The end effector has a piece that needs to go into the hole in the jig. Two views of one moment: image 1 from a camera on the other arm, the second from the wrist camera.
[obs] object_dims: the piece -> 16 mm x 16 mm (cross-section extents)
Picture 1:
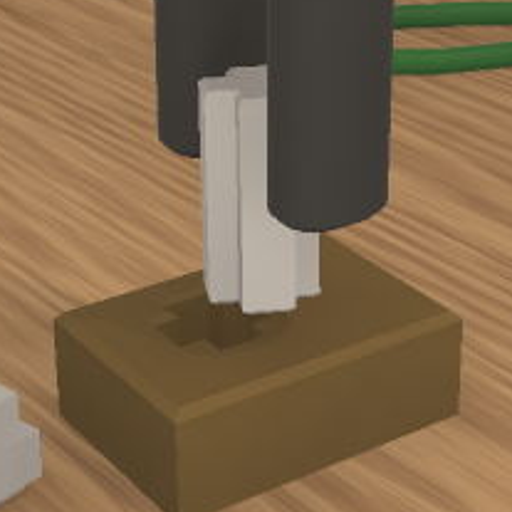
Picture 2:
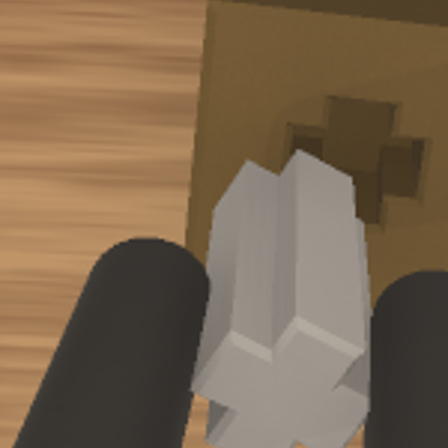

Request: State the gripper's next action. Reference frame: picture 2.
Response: Tilt the piece's tail end 3° left, pivoting on its leading end. Roll it 26° counterclockwise, as seen from its tail end. Move the piece 7.6 mm right and 3.1 mm toward the camera. Then guide it straight in.

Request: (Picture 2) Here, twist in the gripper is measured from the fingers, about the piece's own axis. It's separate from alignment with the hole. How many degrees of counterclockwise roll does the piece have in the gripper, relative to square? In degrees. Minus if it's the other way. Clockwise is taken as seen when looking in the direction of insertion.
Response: -26

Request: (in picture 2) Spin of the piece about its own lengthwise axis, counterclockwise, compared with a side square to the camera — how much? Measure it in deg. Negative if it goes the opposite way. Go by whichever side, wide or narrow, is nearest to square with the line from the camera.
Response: -30

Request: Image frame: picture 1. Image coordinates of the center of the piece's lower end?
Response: [261, 291]

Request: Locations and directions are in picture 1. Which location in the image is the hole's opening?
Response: [214, 316]

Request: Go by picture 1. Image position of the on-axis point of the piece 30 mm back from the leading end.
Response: [258, 96]

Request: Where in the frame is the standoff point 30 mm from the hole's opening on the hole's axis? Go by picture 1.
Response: [211, 131]

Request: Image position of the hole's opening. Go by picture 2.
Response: [355, 166]

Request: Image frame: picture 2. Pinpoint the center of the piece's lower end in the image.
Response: [289, 211]

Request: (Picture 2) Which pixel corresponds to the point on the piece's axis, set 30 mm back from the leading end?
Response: [284, 386]

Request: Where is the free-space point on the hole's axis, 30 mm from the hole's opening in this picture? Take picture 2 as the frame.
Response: [353, 311]

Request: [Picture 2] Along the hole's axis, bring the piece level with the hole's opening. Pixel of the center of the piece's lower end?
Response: [292, 185]

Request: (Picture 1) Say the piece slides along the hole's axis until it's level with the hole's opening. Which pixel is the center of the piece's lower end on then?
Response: [261, 329]

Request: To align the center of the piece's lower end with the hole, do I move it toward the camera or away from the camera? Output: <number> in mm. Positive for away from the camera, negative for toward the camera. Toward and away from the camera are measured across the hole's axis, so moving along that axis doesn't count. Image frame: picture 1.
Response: 4.3

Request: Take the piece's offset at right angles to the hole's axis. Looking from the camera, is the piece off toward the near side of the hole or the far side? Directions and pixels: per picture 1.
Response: Near side
